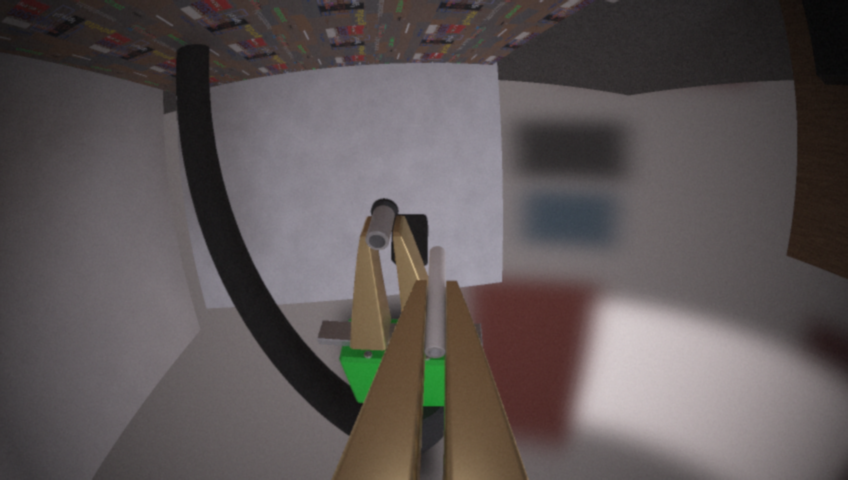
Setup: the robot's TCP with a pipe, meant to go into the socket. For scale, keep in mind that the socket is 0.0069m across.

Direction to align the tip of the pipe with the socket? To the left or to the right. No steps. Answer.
left

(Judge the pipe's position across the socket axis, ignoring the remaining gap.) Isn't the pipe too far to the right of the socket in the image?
Yes

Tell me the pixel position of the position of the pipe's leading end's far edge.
(436, 258)

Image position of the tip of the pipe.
(437, 252)

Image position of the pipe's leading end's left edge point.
(429, 251)

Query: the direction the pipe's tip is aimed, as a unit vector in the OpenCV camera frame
[0.04, -0.61, 0.79]

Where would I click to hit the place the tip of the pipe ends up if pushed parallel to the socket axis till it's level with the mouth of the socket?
(437, 249)
